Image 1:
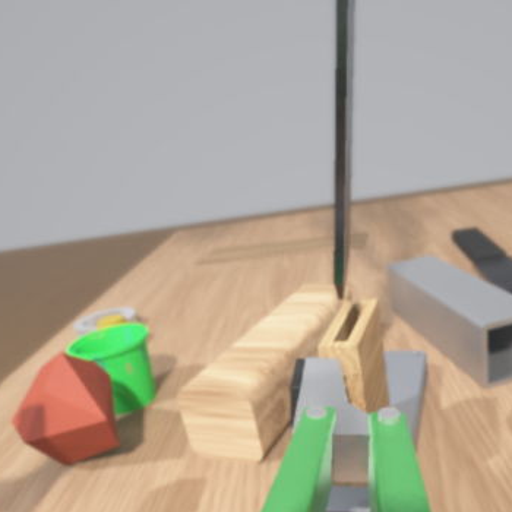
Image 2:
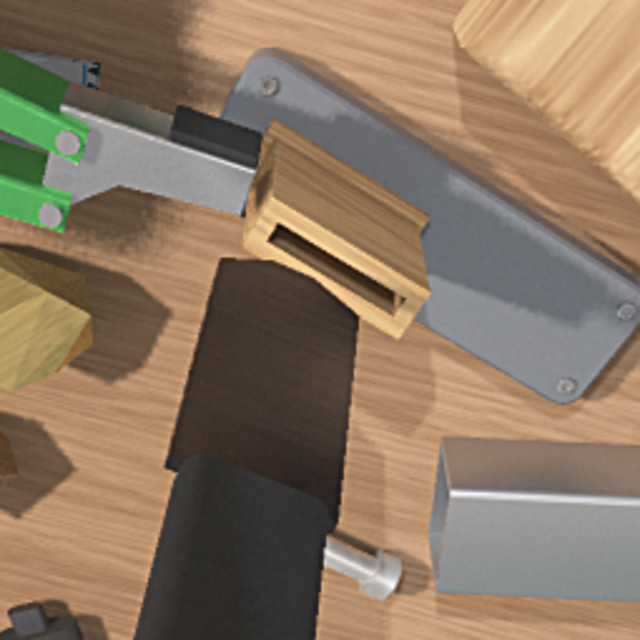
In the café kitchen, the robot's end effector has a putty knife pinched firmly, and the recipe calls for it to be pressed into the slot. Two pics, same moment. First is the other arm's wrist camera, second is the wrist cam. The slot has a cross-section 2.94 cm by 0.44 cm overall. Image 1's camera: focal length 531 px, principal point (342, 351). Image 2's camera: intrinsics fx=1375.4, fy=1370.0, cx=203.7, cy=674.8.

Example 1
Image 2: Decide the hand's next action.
Tilt the putty knife's back end 5° right and 7° toward the camera, pivoting on its leading end. Roll it 8° clockwise, as seen from its back end. Move the putty knife 8 mm right and 4 mm away from the camera. Then guide it straight in.

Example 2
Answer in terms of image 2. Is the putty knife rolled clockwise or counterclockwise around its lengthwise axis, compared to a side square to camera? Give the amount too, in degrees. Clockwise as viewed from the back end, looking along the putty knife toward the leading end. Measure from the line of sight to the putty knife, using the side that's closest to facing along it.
clockwise, 14°
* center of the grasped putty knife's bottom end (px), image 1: (341, 294)
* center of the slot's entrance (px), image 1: (350, 320)
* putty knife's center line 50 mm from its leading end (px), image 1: (345, 94)
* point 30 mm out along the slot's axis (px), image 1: (337, 221)
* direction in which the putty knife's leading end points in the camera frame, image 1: [-0.01, 0.89, 0.45]
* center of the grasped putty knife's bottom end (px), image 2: (292, 271)
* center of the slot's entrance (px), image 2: (336, 270)
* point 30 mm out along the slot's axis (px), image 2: (339, 329)
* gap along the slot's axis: 12 mm
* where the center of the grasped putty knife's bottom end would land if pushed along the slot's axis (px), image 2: (292, 249)
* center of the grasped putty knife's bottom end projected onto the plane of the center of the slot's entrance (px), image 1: (347, 333)

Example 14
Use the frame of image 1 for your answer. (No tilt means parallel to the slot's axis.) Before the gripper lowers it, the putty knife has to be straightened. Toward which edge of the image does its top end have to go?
Left
